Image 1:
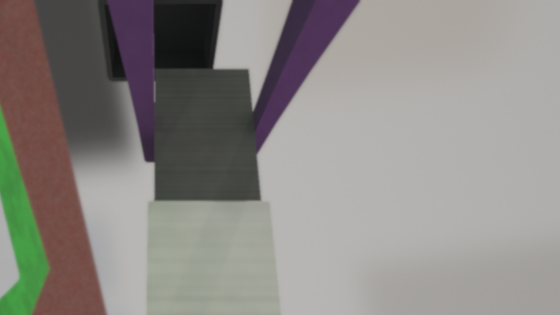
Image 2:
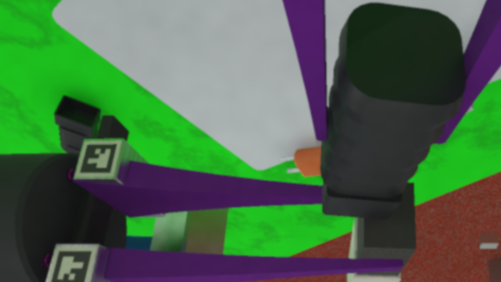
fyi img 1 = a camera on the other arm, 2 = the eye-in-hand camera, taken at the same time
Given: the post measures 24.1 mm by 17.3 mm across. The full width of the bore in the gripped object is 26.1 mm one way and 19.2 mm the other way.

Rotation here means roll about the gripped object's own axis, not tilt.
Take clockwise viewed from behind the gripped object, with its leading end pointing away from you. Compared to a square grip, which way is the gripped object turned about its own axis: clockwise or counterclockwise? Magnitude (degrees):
0 deg
